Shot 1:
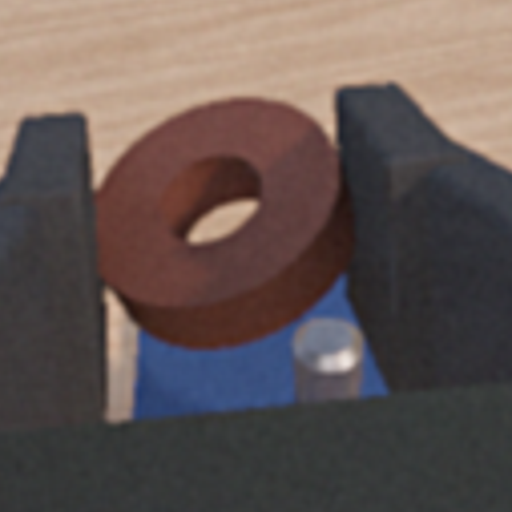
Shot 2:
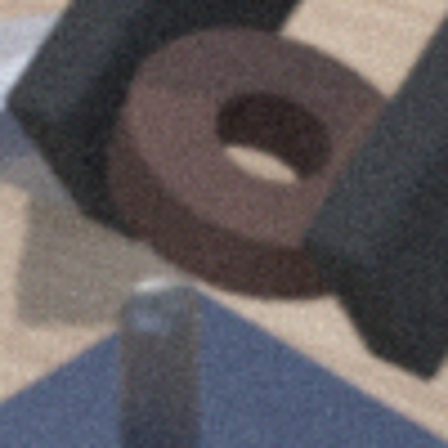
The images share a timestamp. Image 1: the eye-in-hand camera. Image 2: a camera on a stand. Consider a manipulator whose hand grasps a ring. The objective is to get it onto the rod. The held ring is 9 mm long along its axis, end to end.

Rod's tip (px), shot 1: (328, 337)
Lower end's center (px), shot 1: (234, 243)
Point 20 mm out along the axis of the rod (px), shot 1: (329, 223)
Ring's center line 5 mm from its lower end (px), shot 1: (220, 217)
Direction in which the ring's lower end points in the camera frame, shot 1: [0.34, 0.61, 0.72]
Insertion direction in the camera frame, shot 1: [0.05, 0.70, 0.71]
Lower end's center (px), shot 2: (249, 193)
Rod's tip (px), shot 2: (159, 297)
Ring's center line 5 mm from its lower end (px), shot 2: (263, 159)
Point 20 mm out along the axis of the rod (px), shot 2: (159, 146)
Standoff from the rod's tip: 19 mm
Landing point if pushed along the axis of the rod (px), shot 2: (245, 336)
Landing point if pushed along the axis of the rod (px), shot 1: (239, 349)
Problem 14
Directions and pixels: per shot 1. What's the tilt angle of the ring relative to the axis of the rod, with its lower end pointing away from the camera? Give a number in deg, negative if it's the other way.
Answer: +5
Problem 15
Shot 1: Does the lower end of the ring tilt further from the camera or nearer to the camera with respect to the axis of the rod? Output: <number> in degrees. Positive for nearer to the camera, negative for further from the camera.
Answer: -5
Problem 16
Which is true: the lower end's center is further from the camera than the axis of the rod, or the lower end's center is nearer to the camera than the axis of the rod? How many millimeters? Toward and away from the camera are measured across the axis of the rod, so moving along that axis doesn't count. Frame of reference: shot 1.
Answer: Nearer, 2 mm
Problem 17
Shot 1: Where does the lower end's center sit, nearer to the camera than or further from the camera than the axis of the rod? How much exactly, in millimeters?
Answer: Nearer, 2 mm
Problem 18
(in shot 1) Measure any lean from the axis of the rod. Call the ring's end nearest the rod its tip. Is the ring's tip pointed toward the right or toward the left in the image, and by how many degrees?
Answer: Toward the right, 17°
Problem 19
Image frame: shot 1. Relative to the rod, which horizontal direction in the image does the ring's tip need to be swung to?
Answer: Left
